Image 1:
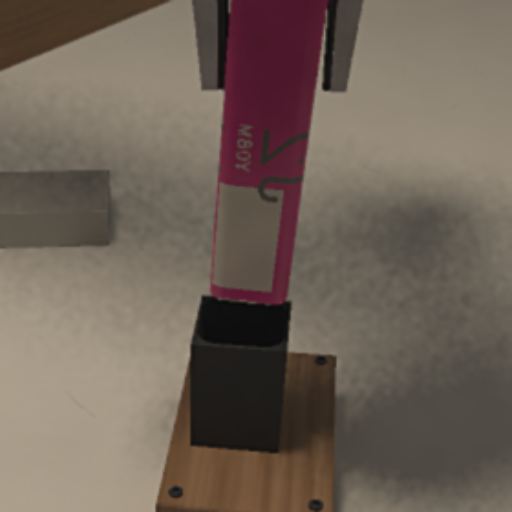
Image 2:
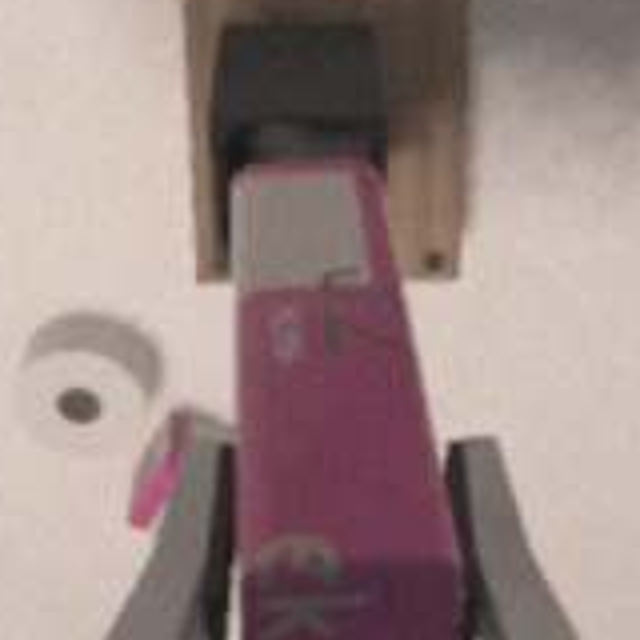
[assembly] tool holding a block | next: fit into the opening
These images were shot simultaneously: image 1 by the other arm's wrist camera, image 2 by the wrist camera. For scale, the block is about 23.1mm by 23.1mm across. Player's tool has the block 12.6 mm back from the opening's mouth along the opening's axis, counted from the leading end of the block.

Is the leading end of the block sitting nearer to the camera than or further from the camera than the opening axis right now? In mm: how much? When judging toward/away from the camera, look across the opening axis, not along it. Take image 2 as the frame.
nearer, 1.8 mm
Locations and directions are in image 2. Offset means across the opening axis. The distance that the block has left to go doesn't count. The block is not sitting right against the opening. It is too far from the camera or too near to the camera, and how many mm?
Too near to the camera, by 1.8 mm.
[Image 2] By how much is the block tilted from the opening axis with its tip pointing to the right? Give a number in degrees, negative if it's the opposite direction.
-3
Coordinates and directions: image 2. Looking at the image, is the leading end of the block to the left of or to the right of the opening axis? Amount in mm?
right, 1.4 mm
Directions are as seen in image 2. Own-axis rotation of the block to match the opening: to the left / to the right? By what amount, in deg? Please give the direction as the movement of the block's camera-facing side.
0°
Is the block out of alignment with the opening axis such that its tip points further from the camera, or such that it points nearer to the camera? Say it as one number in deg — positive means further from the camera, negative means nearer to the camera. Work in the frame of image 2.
0
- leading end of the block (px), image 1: x=249, y=283
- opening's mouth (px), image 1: x=242, y=321
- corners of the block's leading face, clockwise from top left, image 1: x=217, y=262, x=287, y=269, x=284, y=305, x=210, y=298
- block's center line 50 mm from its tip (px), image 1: x=267, y=120
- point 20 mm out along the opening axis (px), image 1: x=245, y=264
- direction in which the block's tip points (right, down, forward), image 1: [-0.03, 0.77, 0.64]
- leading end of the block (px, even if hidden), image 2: x=307, y=224
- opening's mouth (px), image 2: x=298, y=195
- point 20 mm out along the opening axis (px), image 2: x=299, y=259
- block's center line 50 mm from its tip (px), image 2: x=328, y=422
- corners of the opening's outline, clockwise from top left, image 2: x=215, y=124, x=379, y=122, x=378, y=262, x=221, y=264
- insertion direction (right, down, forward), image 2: [0.02, -0.38, 0.92]
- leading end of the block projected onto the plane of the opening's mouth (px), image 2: x=307, y=186
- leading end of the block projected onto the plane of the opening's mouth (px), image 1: x=247, y=319
